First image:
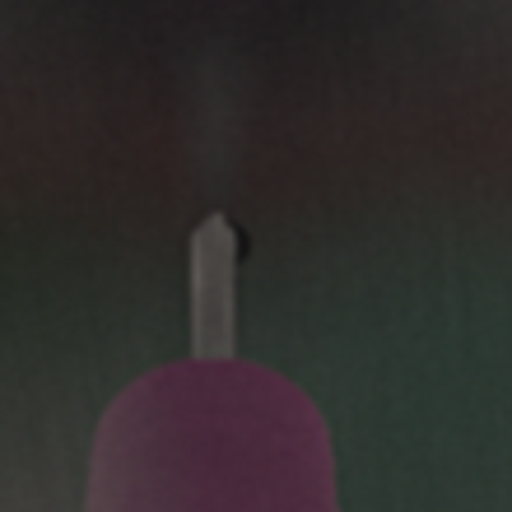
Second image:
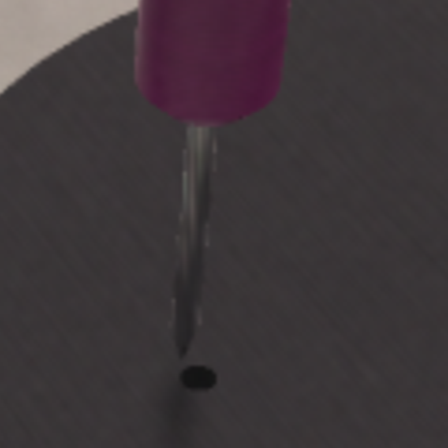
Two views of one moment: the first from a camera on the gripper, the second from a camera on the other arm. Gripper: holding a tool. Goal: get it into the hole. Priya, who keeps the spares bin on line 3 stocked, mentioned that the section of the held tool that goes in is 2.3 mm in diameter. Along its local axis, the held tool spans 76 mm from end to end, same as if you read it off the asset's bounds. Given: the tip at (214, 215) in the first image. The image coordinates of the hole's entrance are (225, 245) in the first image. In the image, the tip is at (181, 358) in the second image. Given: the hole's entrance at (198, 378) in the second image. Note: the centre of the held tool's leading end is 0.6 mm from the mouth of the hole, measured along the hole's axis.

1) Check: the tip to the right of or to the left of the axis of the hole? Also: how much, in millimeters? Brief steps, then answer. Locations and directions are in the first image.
Tip at (214, 215), hole at (225, 245)
Gap along the axis ≈ 0.6 mm
Pushed straight in, it lands at (214, 211)
Its miss has a component of 11.1 px left
Scale that way ≈ 17.14 px/mm
Offset = 11.1 / 17.14 = 0.6 mm
So: 0.6 mm left
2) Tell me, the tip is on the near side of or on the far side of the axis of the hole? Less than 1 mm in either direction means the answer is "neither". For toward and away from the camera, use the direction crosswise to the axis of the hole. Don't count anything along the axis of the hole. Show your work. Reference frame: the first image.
The first image: tip at (214, 215), hole at (225, 245)
The second image: tip at (181, 358), hole at (198, 378)
Let g be the gap along the axis, d the offset away from the first image's camera, and s the offset to the right in the first image
s ≈ -0.6 mm
In the first image it looks -1.8 mm out along the axis: 0.42 g + 0.91 d + 0.01 s = -1.8
In the second image it looks 1.5 mm out along the axis: 0.74 g - 0.59 d + 0.31 s = 1.5
Solving: g = 0.5 mm, d = -2.2 mm
So: near side
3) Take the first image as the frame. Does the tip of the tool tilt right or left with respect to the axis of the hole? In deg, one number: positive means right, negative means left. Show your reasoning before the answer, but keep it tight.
Tip at (214, 215)
30 mm back along its center line: (211, 486)
If it were straight, that would be at (211, 486)
The difference has a component of 0.0 px right
At about 22.31 px/mm, that's 0.0 / 22.31 = 0.0 mm
Its tail end leans asin(0.0 / 30) = 0° that way
So: 0
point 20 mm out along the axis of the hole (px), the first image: (225, 414)
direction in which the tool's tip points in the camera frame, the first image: [0.01, -0.26, 0.97]
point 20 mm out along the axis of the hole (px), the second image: (218, 182)
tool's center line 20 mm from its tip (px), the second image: (199, 161)
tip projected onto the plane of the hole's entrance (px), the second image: (180, 363)
